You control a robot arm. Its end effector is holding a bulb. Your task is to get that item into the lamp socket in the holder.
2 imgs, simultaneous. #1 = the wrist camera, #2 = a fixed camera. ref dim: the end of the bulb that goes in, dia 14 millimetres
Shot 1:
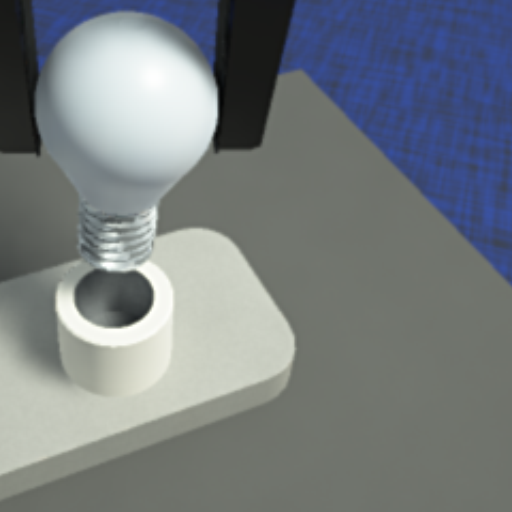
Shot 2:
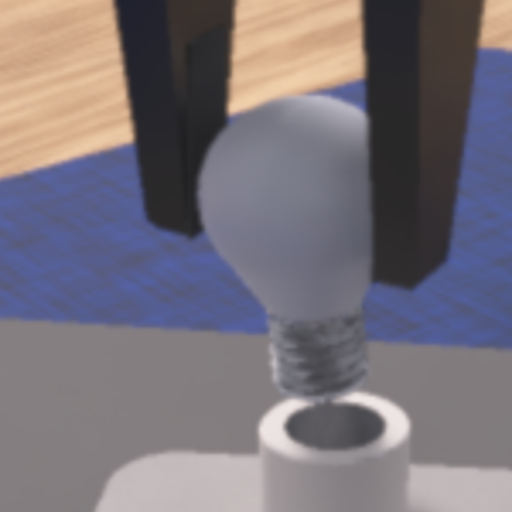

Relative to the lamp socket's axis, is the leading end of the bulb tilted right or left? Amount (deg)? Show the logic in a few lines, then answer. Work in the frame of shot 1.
Leading end at (115, 246)
30 mm back along its center line: (126, 110)
If it were straight, that would be at (111, 116)
The difference has a component of 14.9 px right
At about 6.33 px/mm, that's 14.9 / 6.33 = 2.4 mm
Its top leans asin(2.4 / 30) = 5° that way, so its leading end points left
Answer: left, 5°
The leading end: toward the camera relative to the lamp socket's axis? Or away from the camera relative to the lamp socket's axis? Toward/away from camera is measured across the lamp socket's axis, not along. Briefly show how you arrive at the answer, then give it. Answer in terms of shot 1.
Shot 1: leading end at (115, 246), lamp socket at (114, 295)
Shot 2: leading end at (322, 380), lamp socket at (335, 425)
Let g be the gap along the axis, d the offset away from shot 1's camera, and s the offset to the right in shot 1
s ≈ 0.5 mm
In shot 1 it looks 8.7 mm out along the axis: 0.64 g + 0.77 d = 8.7
In shot 2 it looks 6.7 mm out along the axis: 0.87 g - 0.45 d + 0.23 s = 6.7
Solving: g = 9.4 mm, d = 3.5 mm
Answer: away
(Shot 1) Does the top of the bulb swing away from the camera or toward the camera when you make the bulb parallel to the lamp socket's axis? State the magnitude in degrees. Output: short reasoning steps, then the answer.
If it were straight, the bulb would be seen about 43° from end-on
It's seen about 46° from end-on
Its top leans 46 - 43 = 3° away from the camera, so its leading end points toward the camera
Answer: toward, 3°
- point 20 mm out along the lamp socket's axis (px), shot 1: (111, 219)
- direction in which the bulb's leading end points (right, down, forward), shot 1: [-0.07, 0.80, 0.60]
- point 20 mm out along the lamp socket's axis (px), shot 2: (337, 309)
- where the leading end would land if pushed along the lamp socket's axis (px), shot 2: (321, 435)
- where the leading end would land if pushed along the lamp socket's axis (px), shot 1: (116, 281)
